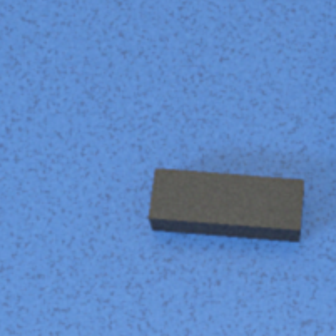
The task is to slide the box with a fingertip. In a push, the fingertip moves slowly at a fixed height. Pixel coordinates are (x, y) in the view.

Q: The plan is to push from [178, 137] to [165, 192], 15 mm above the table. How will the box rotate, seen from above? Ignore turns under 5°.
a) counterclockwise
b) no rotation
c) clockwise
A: a

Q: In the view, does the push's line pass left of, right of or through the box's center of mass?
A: Left of it

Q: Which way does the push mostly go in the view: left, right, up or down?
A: down
